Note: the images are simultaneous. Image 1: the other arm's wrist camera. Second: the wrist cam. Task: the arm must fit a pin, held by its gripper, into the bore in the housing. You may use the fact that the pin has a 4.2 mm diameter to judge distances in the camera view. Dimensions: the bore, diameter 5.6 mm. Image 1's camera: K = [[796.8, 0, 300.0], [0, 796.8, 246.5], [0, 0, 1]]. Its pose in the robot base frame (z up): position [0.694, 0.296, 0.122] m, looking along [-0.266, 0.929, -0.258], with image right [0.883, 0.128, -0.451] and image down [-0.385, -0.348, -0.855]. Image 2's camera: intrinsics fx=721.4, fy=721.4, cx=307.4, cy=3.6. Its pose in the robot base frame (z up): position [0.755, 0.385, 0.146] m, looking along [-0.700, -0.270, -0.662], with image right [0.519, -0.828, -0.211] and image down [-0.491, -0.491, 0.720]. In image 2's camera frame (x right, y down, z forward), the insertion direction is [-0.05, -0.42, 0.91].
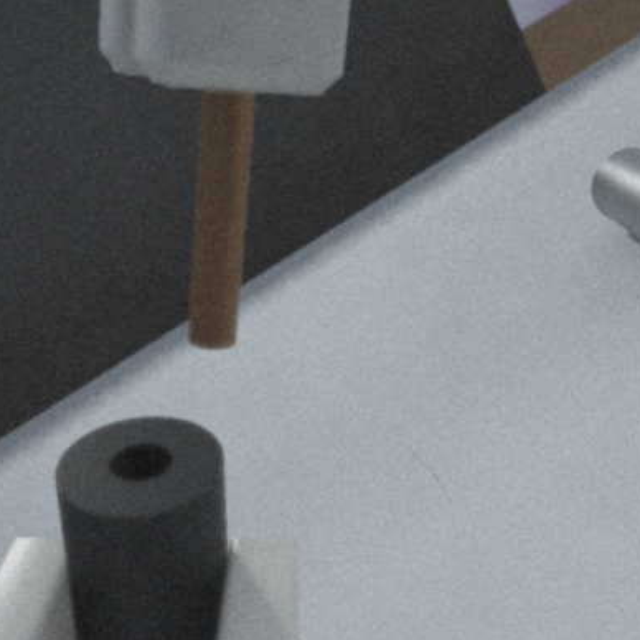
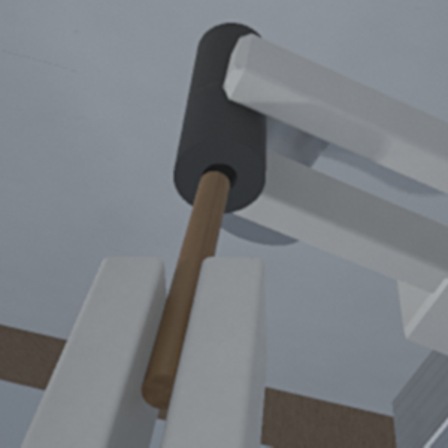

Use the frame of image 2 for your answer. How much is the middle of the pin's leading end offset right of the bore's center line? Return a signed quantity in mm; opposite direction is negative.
-0.6
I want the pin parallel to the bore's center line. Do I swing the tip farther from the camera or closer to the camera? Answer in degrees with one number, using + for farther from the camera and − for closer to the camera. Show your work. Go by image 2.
If it were straight, the pin would be seen about 39° from end-on
It's seen about 32° from end-on
Its tail end leans 39 - 32 = 7° closer to the camera, so its tip points farther from the camera
Answer: -7
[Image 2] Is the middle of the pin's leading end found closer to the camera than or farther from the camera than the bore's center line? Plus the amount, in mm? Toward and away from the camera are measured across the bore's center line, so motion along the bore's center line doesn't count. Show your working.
Image 2: tip at [214, 184], bore at [219, 177]
Image 1: tip at [212, 340], bore at [141, 461]
Let g be the gap along the axis, d the offset away from image 2's camera, and s the offset to the right in image 2
s ≈ -0.6 mm
In image 2 it looks 1.0 mm out along the axis: 0.62 g + 0.78 d = 1.0
In image 1 it looks 9.3 mm out along the axis: 0.82 g - 0.05 d - 0.57 s = 9.3
Solving: g = 10.5 mm, d = -7.1 mm
Answer: 7.1 mm closer
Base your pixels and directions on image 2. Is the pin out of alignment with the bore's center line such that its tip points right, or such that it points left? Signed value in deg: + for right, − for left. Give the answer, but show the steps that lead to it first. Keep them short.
Tip at [214, 184]
30 mm back along its center line: [174, 345]
If it were straight, that would be at [194, 373]
The difference has a component of 22.0 px left
At about 9.95 px/mm, that's 22.0 / 9.95 = 2.2 mm
Its tail end leans asin(2.2 / 30) = 4° that way, so its tip points right
Answer: 4
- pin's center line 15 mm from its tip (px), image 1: [223, 170]
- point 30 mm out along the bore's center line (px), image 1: [113, 125]
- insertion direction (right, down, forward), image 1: [0.00, 0.94, 0.35]
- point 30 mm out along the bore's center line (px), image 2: [203, 337]
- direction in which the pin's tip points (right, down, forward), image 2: [0.01, -0.30, 0.95]
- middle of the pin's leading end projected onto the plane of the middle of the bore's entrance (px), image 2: [219, 140]
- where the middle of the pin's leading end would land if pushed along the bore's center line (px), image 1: [216, 443]
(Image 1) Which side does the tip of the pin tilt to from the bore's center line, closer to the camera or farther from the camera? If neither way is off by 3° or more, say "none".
closer
